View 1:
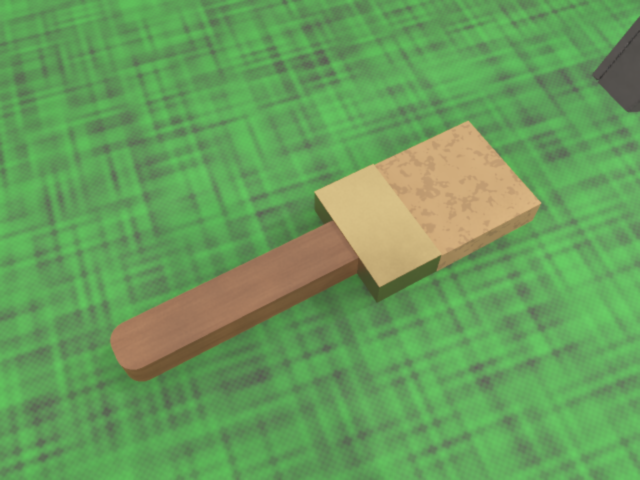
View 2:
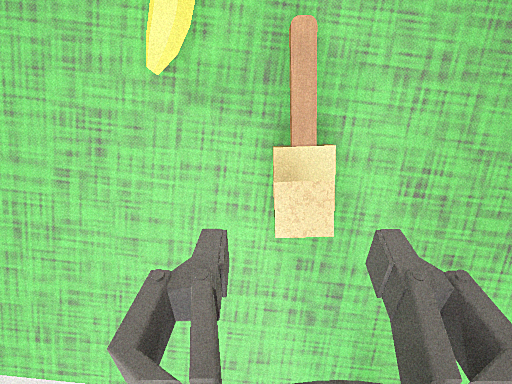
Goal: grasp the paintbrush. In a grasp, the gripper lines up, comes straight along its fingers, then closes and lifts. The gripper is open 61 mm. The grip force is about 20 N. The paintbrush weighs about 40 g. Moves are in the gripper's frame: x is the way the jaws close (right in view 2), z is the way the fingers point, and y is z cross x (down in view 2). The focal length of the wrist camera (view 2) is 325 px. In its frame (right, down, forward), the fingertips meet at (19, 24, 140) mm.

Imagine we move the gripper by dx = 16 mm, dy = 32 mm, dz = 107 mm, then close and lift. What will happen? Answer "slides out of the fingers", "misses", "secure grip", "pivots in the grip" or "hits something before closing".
secure grip

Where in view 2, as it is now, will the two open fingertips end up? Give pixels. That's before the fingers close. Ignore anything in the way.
(262, 169) and (343, 169)

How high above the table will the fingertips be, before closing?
11 mm

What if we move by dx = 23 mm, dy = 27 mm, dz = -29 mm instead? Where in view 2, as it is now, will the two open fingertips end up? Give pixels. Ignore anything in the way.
(282, 344) and (430, 344)

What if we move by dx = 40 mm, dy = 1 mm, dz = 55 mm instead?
(305, 175) and (413, 175)

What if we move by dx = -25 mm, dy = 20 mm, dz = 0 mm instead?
(177, 275) and (307, 276)

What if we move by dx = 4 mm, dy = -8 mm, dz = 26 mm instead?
(238, 195) and (366, 195)
